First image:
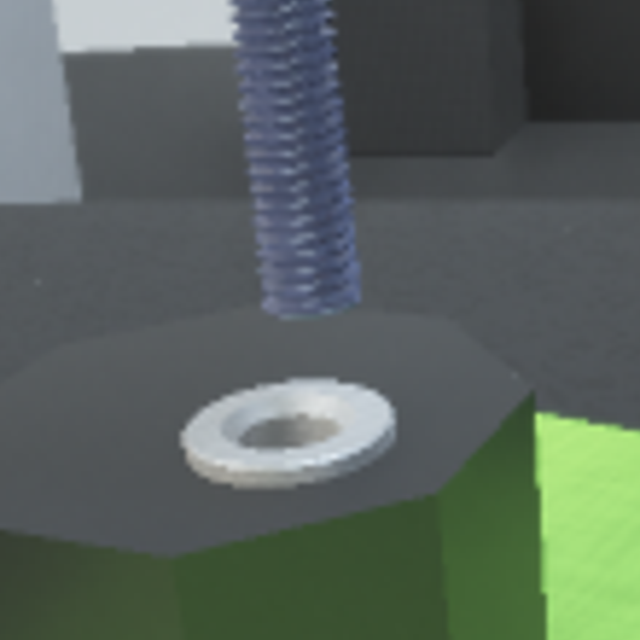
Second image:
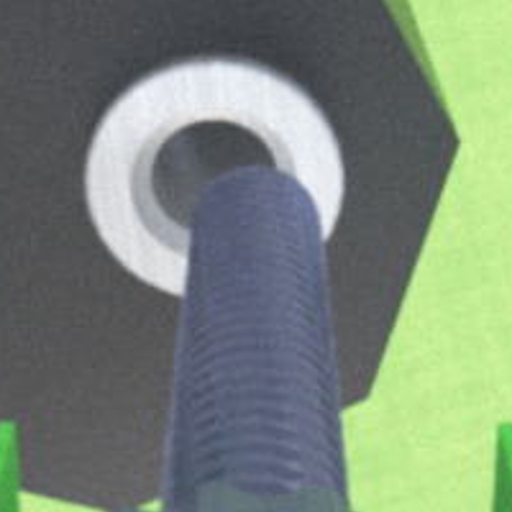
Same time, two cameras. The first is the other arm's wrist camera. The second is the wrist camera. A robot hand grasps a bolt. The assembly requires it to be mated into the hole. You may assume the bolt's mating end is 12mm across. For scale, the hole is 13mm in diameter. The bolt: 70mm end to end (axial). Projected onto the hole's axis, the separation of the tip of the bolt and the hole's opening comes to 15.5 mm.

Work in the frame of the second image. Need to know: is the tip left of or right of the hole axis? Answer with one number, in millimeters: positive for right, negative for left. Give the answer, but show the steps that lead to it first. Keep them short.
Tip at (255, 223), hole at (213, 185)
Gap along the axis ≈ 15.5 mm
Pushed straight in, it lands at (255, 158)
Its miss has a component of 40.9 px right
Scale that way ≈ 9.96 px/mm
Offset = 40.9 / 9.96 = 4.1 mm
So: +4.1

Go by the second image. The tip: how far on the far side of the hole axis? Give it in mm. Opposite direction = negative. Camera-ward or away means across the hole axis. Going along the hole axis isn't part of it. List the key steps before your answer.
The second image: tip at (255, 223), hole at (213, 185)
The first image: tip at (313, 303), hole at (287, 420)
Let g be the gap along the axis, d the offset away from the second image's camera, and s the offset to the right in the second image
s ≈ 4.1 mm
In the second image it looks 3.1 mm out along the axis: 0.39 g + 0.92 d - 0.03 s = 3.1
In the first image it looks 13.4 mm out along the axis: 0.92 g - 0.18 d - 0.35 s = 13.4
Solving: g = 15.5 mm, d = -3.1 mm
So: -3.1
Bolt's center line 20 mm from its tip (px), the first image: (295, 140)
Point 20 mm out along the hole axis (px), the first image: (268, 266)
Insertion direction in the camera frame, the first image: [0.08, 0.90, 0.42]
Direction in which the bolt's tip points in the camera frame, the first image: [0.08, 0.90, 0.42]
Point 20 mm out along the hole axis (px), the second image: (207, 275)
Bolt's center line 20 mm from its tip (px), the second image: (255, 332)
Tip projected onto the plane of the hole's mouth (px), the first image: (326, 423)

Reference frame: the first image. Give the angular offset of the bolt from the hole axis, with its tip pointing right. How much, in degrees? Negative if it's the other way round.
0
